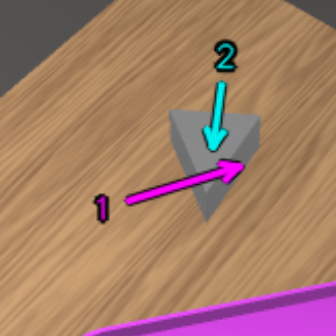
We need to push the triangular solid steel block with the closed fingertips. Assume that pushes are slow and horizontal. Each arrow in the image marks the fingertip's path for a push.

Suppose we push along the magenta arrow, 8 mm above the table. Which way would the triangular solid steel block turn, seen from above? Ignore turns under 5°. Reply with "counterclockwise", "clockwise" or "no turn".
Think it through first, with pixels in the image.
The push goes from (128, 200) to (239, 166).
In the image, it goes mostly right.
The center of mass is at (212, 154). Projected to the push's height, it's at (212, 161).
The push's line passes below the center of mass.
Pushing right, below the center of mass, turns it counterclockwise.
Answer: counterclockwise
